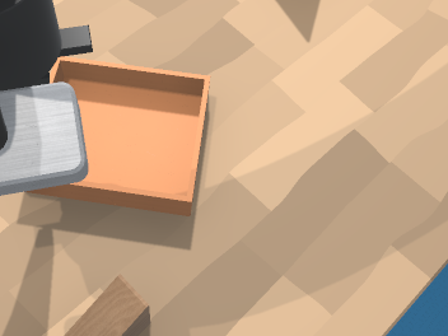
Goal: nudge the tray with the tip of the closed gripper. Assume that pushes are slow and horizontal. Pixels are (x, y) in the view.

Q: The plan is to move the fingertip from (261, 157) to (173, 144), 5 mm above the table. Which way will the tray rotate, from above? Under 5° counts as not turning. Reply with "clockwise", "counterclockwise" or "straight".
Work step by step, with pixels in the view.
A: In the view, it goes mostly left.
The center of mass is at (120, 135).
The push's line passes through the center of mass.
Pushing left, through the center of mass, slides it with almost no turn.
Answer: straight
